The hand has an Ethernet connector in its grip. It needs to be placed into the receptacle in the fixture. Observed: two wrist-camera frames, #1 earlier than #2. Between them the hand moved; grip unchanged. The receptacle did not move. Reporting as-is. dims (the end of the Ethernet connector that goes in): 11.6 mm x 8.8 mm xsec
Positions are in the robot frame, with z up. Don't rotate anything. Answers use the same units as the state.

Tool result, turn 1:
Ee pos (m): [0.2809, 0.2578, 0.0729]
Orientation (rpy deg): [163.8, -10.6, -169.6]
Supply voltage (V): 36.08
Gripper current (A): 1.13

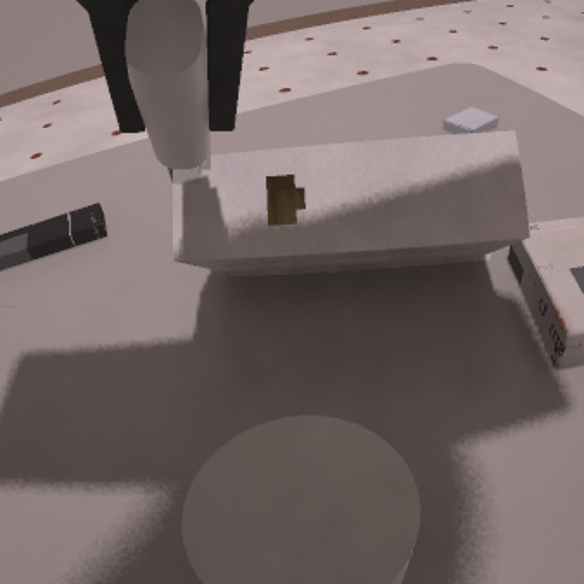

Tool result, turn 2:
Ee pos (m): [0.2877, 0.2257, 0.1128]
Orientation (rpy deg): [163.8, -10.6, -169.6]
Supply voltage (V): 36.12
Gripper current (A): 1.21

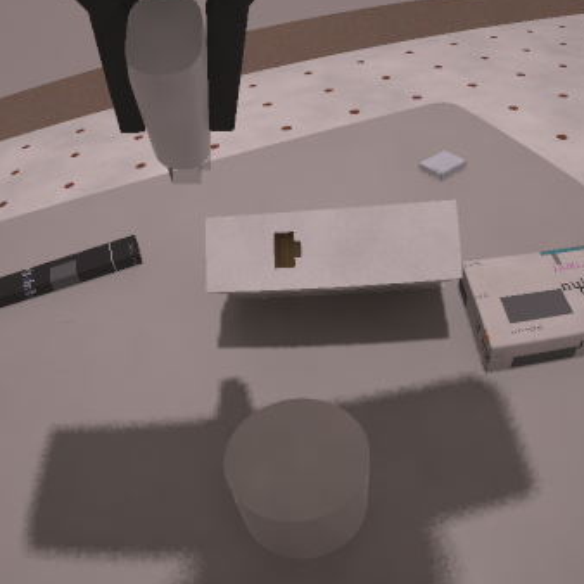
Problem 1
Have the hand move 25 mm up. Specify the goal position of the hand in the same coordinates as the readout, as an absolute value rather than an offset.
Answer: [0.2877, 0.2257, 0.1378]
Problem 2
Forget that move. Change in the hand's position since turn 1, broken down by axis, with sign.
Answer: [0.0068, -0.0321, 0.0399]
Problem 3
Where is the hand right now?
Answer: [0.2877, 0.2257, 0.1128]
